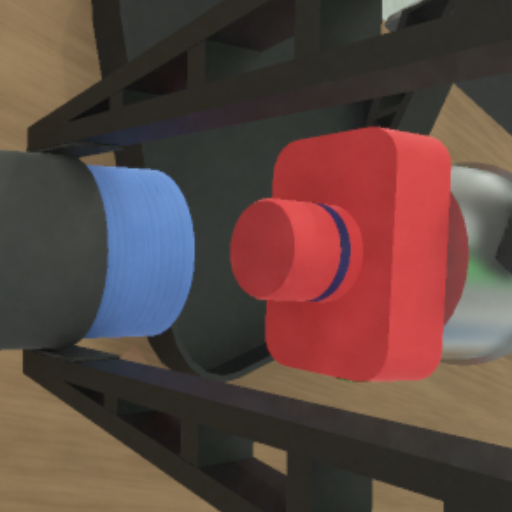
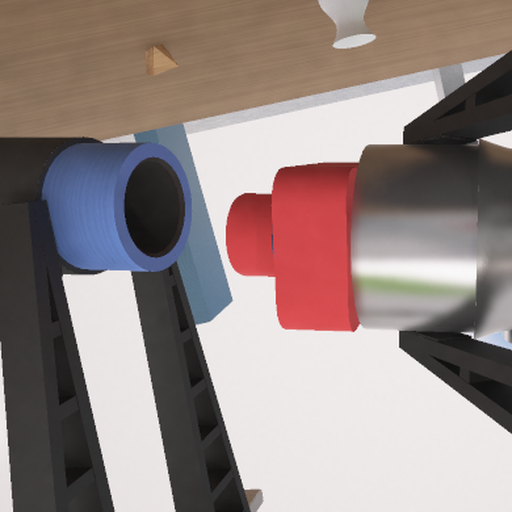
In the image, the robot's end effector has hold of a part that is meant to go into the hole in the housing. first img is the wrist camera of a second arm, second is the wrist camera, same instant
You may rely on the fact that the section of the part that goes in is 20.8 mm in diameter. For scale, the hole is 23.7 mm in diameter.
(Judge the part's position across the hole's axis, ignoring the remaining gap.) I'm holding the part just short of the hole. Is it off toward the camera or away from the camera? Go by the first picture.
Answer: It's off toward the camera.
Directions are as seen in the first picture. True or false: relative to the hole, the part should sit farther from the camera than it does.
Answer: True
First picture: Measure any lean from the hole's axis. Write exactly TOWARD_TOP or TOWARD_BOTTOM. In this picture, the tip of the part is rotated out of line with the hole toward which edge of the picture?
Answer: TOWARD_TOP
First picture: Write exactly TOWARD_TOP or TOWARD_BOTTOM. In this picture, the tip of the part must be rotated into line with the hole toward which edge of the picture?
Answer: TOWARD_BOTTOM
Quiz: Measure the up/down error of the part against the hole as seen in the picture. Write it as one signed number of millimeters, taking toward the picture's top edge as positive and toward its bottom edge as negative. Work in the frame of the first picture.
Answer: +1 mm
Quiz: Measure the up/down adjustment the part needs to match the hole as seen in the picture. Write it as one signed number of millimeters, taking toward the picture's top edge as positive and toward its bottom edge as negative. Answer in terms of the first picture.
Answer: -1 mm
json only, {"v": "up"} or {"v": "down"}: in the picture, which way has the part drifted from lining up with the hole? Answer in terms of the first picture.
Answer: {"v": "up"}
